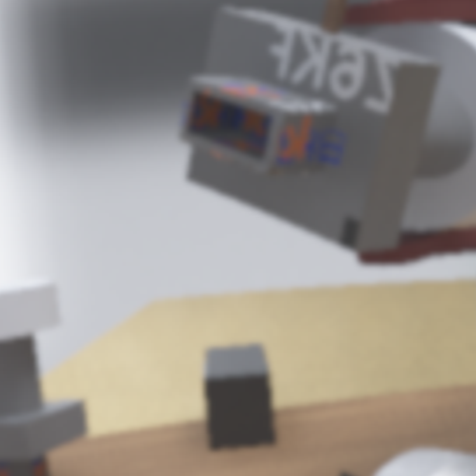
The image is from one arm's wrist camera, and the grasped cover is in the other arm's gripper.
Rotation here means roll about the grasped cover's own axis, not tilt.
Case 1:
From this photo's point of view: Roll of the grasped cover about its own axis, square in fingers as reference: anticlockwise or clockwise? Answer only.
clockwise
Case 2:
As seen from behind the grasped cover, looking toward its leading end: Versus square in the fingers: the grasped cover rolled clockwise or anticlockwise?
anticlockwise
